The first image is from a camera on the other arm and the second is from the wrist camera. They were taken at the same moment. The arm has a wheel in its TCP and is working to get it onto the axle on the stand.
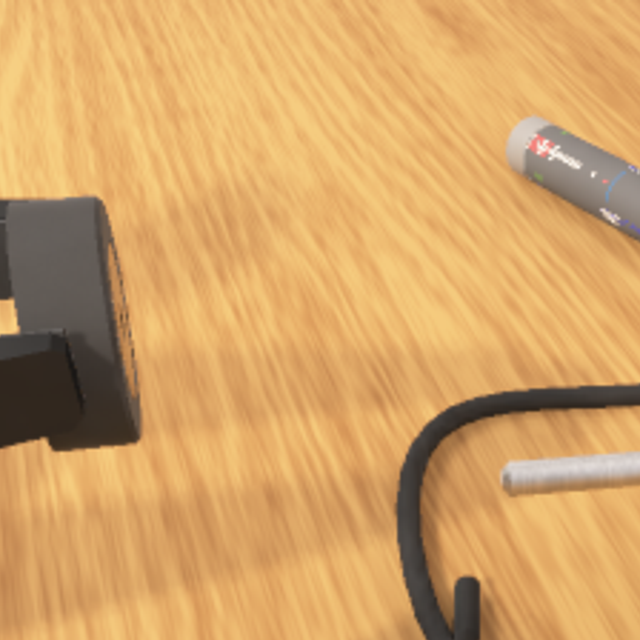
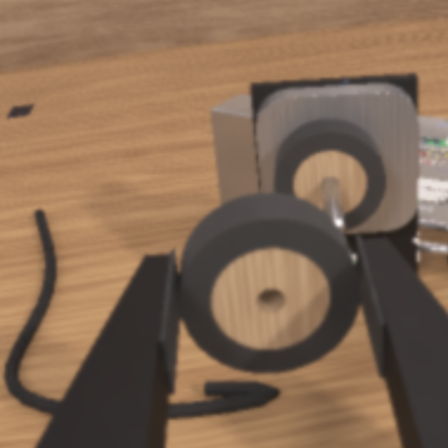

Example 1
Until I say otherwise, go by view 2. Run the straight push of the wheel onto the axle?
Not yet. Swing the wheel's rear end 6° to the left and 2° further from the camera, pivoting on its leading end. Shift the wheel 17.9 mm to the right and 22.9 mm further from the camera. Then slide it straight on.
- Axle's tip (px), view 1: (502, 479)
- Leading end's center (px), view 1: (122, 322)
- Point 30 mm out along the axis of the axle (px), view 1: (316, 495)
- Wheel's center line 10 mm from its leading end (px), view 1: (57, 328)
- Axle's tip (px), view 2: (335, 230)
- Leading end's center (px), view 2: (265, 269)
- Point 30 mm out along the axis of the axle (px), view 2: (341, 284)
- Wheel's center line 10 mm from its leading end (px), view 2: (269, 292)
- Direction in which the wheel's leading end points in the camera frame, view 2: [-0.15, -0.38, 0.91]
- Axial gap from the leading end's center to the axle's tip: 57.6 mm
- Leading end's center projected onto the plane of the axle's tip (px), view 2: (270, 162)
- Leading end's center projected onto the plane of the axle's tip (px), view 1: (486, 294)
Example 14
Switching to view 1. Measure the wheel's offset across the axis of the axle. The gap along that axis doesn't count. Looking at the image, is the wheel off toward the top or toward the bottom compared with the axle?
It's off toward the top of the image.
